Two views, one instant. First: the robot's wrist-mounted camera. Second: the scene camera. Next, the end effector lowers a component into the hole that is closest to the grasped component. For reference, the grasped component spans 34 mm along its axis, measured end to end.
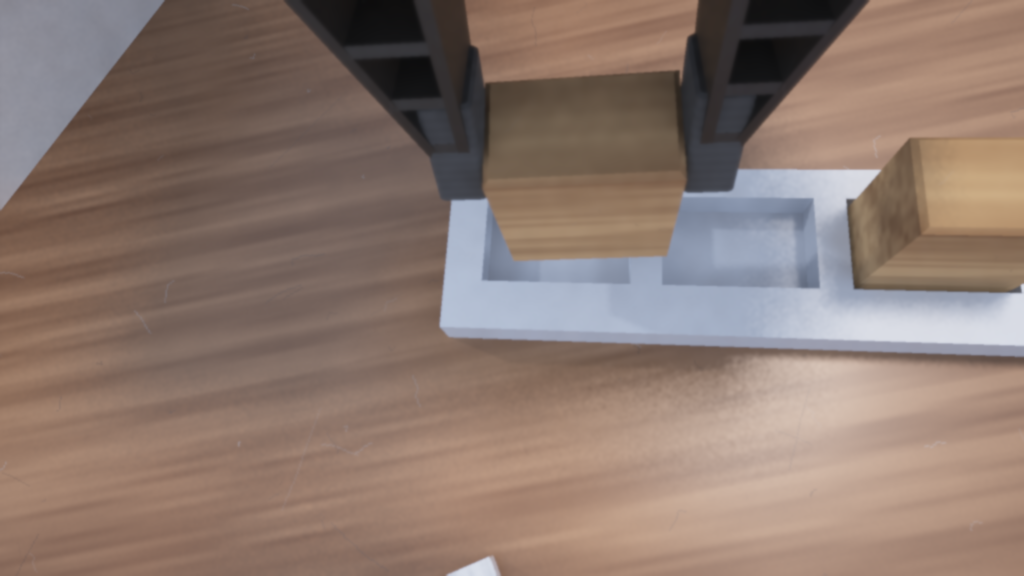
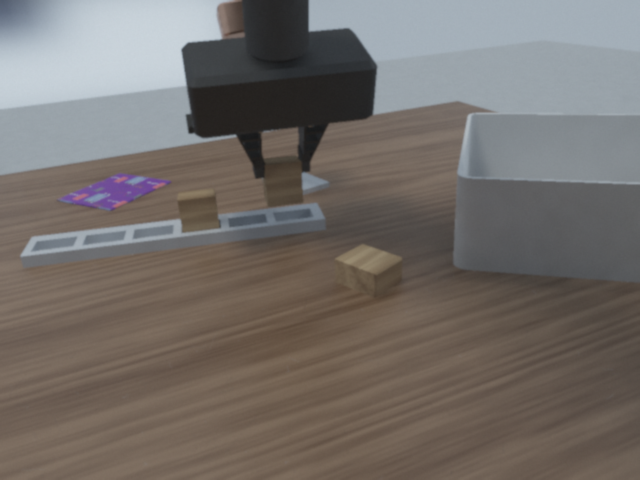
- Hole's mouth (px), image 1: [557, 238]
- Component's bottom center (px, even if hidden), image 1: [588, 217]
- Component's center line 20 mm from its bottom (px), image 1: [584, 170]
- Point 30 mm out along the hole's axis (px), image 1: [547, 170]
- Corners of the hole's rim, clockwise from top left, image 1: [488, 195], [631, 196], [630, 284], [481, 280]
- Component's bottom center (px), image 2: [283, 202]
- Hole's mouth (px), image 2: [293, 214]
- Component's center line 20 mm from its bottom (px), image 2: [282, 177]
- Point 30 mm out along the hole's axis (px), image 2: [290, 178]
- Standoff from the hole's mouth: 11 mm
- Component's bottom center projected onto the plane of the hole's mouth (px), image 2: [285, 215]
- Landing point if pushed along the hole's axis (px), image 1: [589, 239]
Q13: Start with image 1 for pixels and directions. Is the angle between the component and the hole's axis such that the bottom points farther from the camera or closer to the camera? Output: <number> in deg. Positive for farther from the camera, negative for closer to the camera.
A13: 1.2
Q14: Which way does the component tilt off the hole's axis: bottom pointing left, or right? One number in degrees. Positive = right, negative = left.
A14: 1.2
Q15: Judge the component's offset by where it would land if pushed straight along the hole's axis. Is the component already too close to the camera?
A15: Yes
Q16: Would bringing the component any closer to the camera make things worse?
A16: Yes
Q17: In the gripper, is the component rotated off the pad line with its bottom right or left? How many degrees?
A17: 1.6 deg right
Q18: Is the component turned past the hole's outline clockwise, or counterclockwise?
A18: counterclockwise
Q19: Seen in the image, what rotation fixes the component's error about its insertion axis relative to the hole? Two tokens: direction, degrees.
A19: clockwise 2.8
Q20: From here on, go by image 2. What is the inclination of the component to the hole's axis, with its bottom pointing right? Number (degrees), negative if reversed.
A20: -1.0
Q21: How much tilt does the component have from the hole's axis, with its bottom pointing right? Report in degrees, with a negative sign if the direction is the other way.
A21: -1.0
